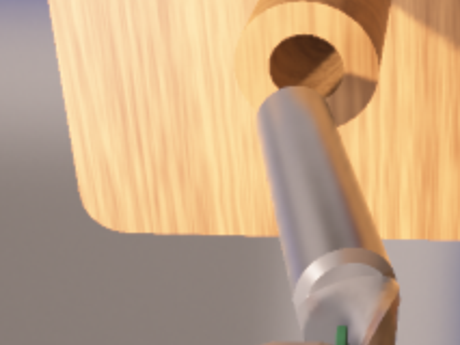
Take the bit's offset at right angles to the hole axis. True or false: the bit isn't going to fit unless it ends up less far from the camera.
True
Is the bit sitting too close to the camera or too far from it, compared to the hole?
Too far
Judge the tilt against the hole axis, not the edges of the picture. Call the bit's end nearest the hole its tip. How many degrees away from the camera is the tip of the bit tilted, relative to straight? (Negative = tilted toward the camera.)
8°
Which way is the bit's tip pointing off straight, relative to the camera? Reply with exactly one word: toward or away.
away
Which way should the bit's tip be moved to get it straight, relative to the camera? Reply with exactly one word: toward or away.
toward
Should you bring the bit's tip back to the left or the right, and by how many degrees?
The right, 15°
